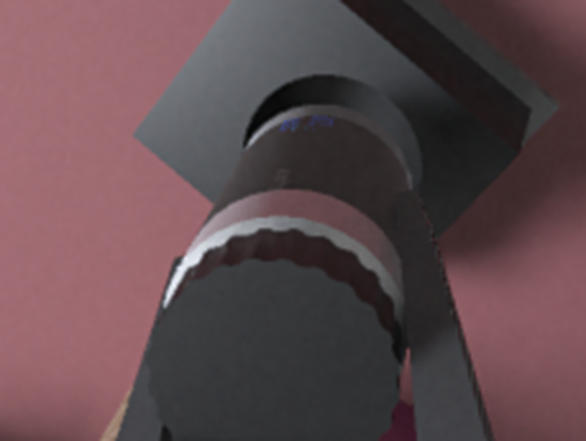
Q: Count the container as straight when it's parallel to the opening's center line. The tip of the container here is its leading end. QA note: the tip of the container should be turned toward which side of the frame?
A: Right
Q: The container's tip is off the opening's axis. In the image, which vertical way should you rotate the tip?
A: Up
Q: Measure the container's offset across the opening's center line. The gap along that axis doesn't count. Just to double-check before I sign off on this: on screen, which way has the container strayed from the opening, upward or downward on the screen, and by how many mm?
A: Downward, 2.3 mm
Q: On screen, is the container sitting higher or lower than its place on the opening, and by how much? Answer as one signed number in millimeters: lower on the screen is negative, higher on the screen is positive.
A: -2.3 mm
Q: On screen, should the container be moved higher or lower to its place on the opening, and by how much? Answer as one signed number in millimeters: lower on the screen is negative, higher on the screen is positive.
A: +2.3 mm
